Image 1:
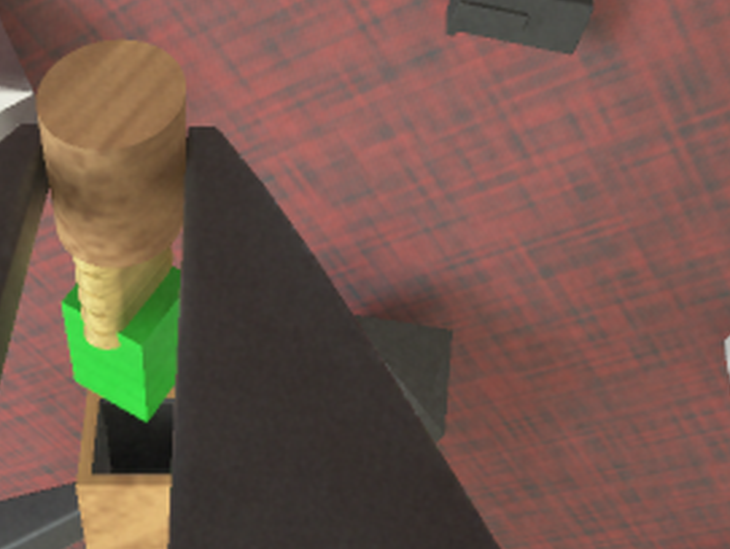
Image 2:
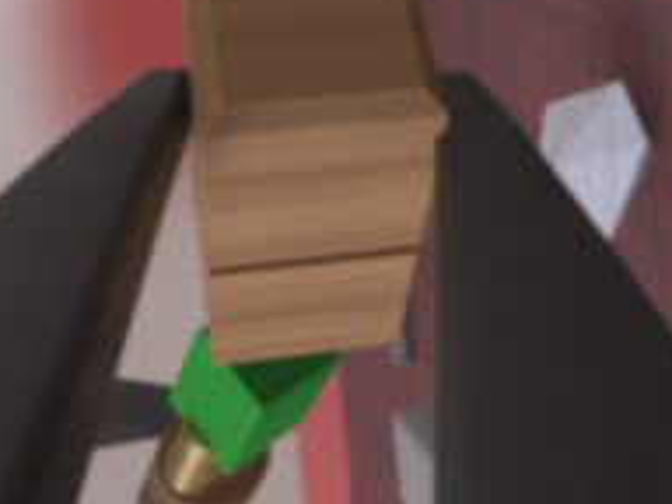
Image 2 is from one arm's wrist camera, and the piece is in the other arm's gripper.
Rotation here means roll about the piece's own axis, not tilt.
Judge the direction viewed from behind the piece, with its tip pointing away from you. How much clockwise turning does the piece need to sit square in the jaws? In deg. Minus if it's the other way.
-31

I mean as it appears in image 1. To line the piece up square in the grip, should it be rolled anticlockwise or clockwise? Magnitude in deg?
Anticlockwise, 31 degrees

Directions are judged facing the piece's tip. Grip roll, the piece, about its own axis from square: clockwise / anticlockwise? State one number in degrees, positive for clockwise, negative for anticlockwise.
-31
